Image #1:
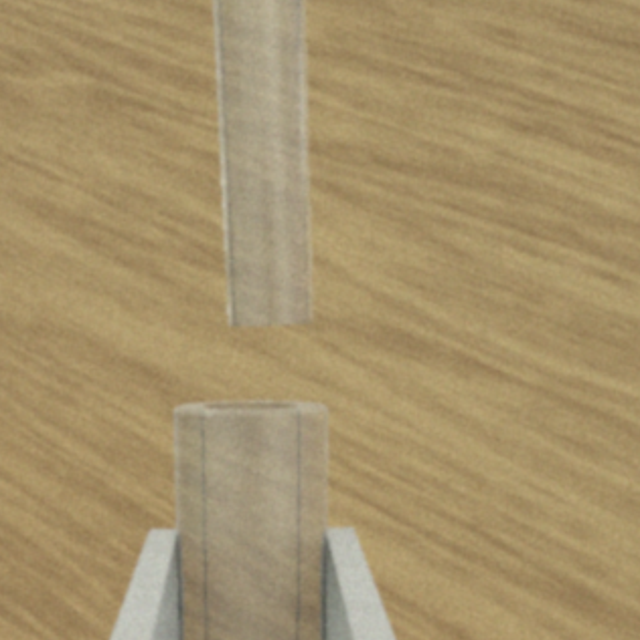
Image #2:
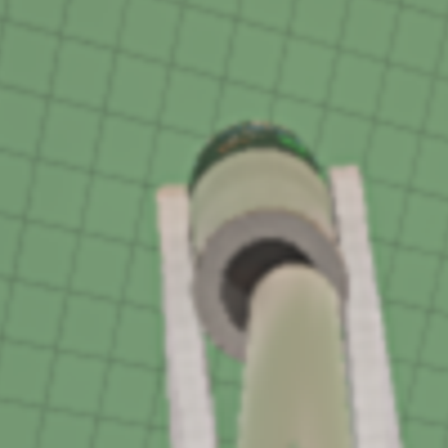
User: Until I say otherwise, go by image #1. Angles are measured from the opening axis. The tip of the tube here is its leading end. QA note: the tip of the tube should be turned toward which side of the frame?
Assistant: Left
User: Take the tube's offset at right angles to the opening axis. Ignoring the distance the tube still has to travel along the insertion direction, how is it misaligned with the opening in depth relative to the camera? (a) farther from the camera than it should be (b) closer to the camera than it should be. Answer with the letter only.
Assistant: b
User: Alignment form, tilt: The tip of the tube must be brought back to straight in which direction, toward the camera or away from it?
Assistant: The tip must be brought back 2.5° toward the camera.
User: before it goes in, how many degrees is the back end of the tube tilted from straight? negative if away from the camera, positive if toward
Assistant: +2.5°
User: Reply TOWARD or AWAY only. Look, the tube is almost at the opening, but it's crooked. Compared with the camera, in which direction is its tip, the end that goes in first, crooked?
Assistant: AWAY
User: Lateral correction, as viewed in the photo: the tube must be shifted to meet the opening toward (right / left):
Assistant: Left
